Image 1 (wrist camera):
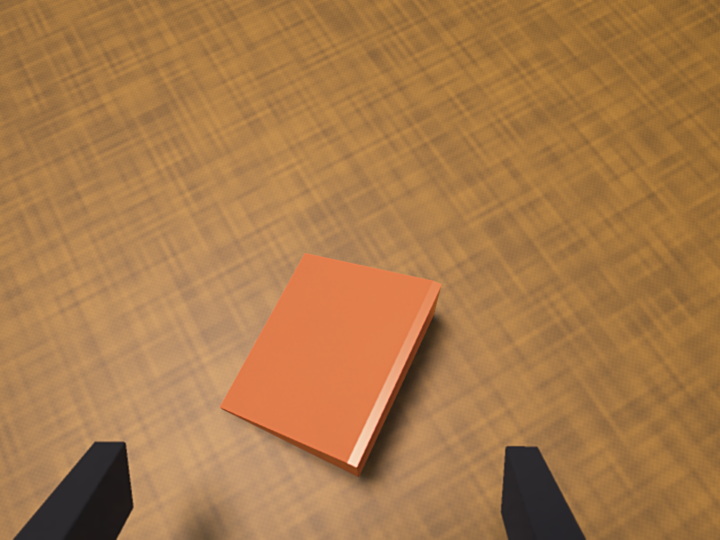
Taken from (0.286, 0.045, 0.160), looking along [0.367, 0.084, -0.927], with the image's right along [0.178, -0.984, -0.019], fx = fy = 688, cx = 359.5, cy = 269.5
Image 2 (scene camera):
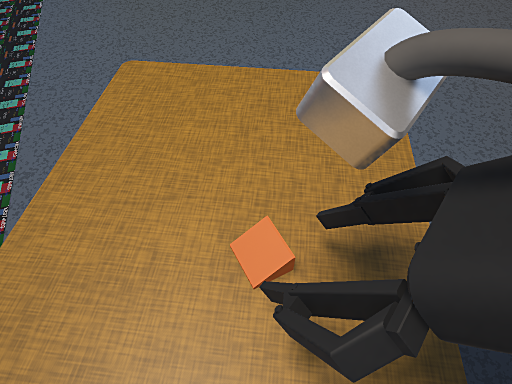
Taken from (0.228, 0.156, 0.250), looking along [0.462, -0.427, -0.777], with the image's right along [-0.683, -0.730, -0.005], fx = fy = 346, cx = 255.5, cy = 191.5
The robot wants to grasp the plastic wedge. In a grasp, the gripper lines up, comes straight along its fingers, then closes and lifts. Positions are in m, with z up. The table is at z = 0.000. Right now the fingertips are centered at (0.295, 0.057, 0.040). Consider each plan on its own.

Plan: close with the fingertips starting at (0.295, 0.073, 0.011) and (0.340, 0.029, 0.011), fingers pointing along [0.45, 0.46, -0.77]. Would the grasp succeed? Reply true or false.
false

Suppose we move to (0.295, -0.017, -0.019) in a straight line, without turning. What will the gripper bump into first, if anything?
The table

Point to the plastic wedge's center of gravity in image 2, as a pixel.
(265, 251)

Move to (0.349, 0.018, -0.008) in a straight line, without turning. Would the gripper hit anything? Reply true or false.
true
